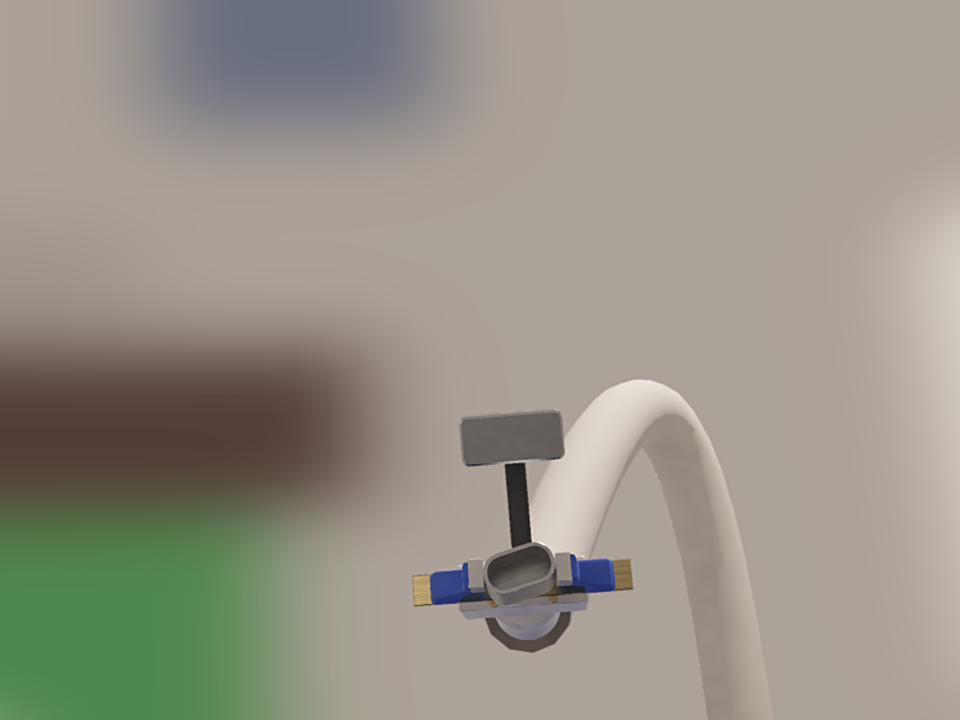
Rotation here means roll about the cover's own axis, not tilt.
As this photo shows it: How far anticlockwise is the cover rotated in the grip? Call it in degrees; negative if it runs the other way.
14

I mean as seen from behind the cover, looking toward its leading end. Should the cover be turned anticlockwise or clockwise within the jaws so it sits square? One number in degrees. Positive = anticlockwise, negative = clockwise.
14
